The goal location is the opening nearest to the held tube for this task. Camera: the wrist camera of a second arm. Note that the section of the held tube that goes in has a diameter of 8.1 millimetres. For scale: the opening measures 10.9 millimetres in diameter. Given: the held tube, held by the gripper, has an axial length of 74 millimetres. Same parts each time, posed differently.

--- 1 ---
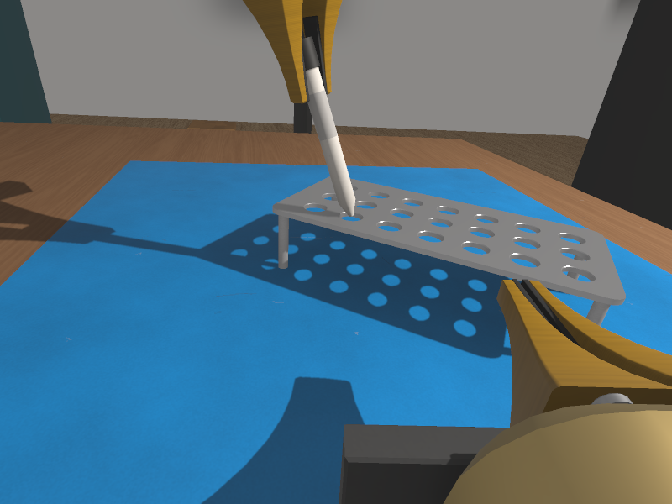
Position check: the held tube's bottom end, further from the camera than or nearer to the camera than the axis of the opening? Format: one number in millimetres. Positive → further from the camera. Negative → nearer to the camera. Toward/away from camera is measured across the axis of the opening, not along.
-0.6
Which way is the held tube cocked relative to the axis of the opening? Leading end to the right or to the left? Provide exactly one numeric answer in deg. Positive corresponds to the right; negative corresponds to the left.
21
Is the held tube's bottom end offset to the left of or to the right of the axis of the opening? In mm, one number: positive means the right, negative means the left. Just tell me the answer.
0.2
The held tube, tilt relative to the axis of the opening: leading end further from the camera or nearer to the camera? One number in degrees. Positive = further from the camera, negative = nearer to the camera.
-1
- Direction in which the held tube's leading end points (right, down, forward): [0.28, 0.87, 0.40]

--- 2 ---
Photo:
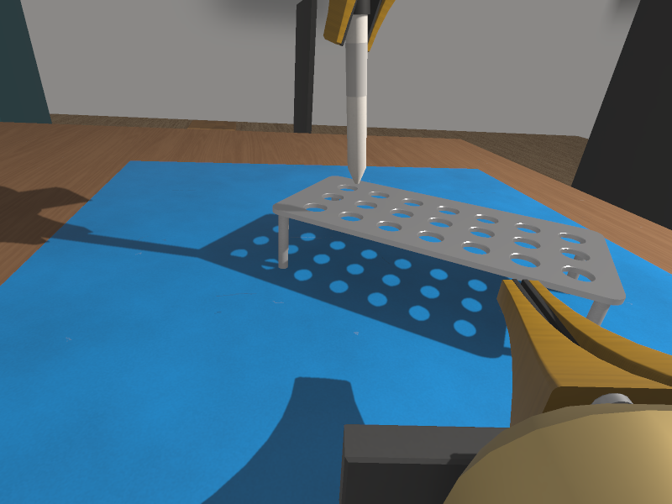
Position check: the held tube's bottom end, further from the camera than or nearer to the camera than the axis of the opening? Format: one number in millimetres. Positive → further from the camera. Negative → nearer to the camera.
-0.7
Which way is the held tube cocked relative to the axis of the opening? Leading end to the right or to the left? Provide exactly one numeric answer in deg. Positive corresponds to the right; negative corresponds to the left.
6
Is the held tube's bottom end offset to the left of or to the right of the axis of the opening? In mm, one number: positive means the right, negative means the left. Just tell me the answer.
1.2
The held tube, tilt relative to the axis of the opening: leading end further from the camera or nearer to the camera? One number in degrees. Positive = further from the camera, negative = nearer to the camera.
4
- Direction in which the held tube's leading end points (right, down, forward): [0.03, 0.85, 0.52]

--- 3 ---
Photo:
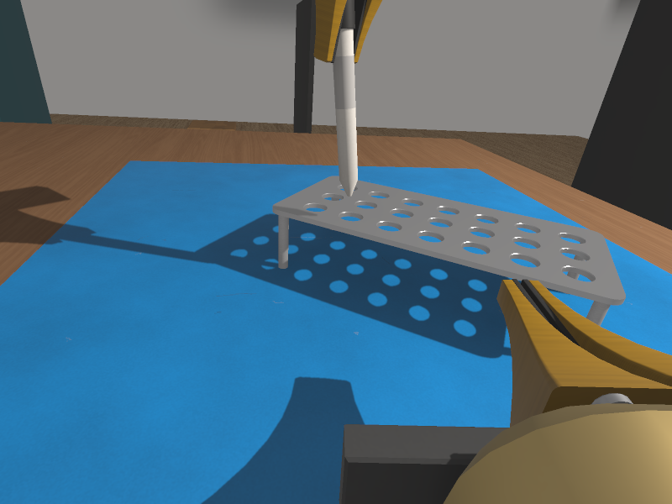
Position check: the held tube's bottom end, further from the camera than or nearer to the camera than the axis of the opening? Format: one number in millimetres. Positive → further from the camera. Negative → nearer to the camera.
-4.5
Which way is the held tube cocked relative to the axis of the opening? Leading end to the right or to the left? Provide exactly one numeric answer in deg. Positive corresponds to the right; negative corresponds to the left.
8
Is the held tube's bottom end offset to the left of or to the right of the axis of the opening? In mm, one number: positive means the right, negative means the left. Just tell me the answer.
-1.6
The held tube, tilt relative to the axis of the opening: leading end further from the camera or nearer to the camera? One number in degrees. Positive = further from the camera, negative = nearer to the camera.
0
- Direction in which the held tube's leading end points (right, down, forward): [0.06, 0.89, 0.45]

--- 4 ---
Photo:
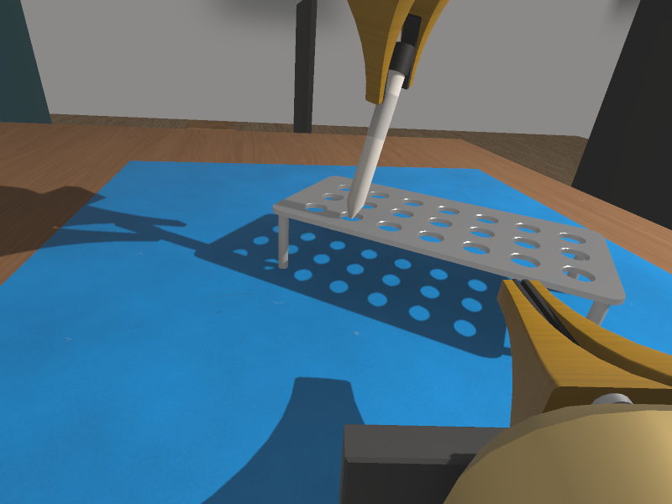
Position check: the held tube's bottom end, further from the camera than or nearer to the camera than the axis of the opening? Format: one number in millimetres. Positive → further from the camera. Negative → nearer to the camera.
-3.5
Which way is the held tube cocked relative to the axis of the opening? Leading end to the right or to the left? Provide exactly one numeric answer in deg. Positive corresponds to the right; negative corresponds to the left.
-12
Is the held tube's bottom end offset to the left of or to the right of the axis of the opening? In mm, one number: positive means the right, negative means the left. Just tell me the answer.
-0.1
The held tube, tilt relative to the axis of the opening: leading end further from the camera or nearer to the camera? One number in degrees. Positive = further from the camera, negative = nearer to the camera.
-13
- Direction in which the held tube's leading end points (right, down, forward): [-0.29, 0.93, 0.25]

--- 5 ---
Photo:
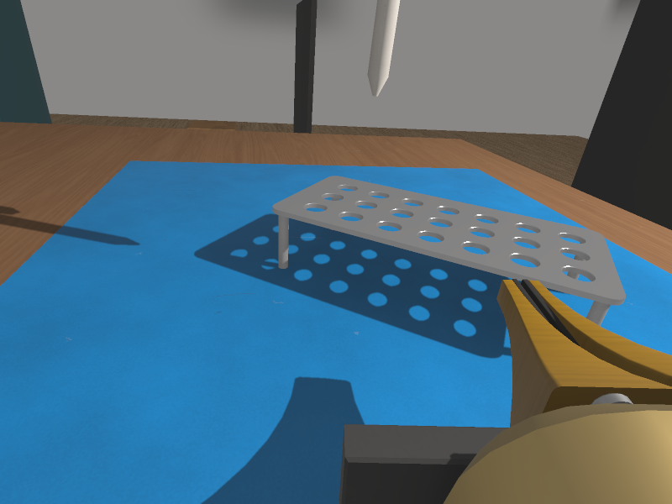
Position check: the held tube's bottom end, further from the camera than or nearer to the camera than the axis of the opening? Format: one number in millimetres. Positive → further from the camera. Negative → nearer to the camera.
-3.3
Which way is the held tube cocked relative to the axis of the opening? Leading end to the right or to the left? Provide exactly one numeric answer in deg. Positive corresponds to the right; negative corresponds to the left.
-2
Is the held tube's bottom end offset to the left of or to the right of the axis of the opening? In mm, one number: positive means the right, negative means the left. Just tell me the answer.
4.8
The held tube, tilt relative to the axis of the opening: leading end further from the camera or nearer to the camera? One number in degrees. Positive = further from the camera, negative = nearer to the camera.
-2
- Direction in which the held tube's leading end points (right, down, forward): [-0.11, 0.90, 0.43]

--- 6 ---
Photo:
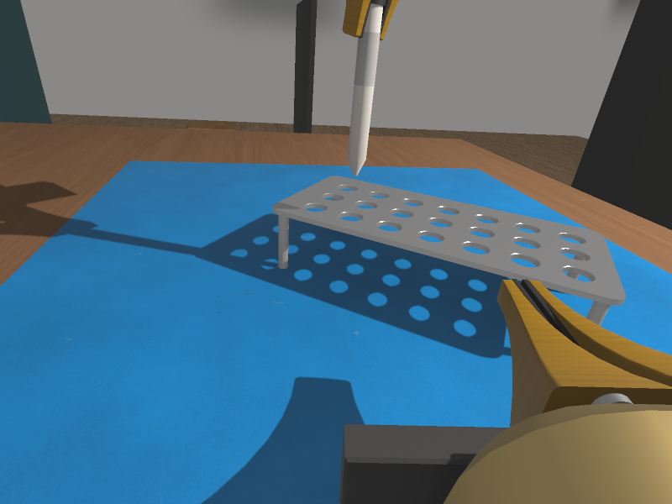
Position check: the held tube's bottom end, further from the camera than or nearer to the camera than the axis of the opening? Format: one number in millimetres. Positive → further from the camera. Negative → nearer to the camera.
0.0
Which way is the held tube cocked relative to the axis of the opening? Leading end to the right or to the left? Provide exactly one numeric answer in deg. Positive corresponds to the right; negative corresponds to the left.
0
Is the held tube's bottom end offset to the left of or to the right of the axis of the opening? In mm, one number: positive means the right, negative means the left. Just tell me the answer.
0.0
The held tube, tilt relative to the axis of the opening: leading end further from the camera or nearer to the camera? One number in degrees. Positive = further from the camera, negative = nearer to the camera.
0
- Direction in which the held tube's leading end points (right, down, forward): [-0.08, 0.88, 0.46]
